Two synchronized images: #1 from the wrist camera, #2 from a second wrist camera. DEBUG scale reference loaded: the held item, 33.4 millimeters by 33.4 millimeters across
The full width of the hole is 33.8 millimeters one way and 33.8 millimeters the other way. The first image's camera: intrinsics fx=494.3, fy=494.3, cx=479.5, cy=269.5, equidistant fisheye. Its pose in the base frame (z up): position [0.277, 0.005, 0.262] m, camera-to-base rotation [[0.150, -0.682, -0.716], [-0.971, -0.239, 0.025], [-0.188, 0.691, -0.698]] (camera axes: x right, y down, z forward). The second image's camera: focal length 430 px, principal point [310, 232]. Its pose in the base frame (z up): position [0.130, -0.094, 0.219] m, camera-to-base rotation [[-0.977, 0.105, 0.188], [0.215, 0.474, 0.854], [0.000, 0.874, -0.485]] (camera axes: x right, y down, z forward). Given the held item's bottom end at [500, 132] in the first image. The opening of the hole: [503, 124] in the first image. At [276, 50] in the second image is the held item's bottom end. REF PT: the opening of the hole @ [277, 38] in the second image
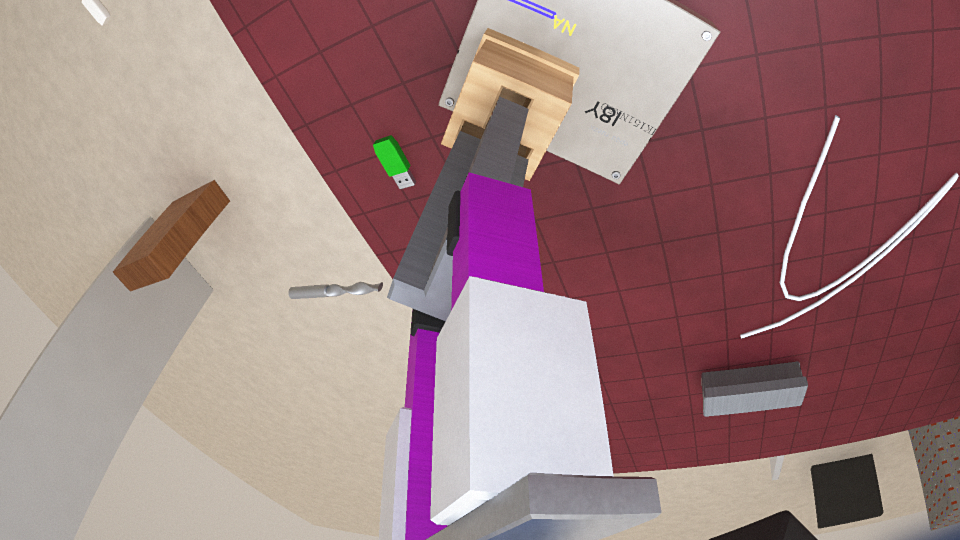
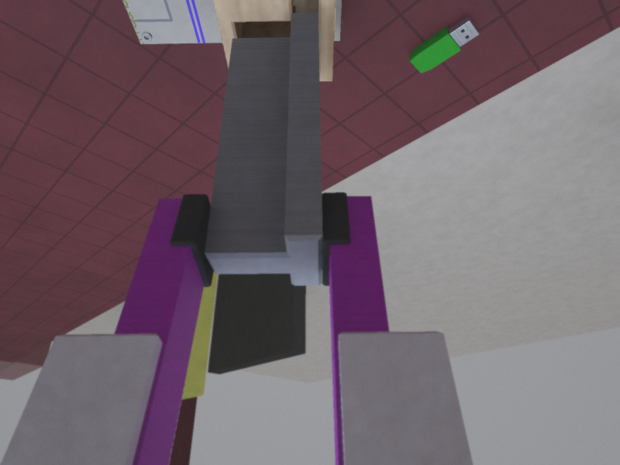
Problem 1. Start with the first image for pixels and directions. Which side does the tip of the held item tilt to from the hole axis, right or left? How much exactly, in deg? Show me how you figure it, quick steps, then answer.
Tip at [500, 132]
50 mm back along its center line: [478, 197]
If it were straight, that would be at [478, 197]
The difference has a component of 0.0 px left
At about 2.77 px/mm, that's 0.0 / 2.77 = 0.0 mm
Its rear end leans asin(0.0 / 50) = 0° that way
Answer: 0 degrees
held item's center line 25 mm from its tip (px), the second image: [274, 94]
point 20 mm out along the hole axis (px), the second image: [275, 71]
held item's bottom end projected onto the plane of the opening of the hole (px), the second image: [277, 38]
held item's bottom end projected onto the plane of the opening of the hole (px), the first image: [503, 124]
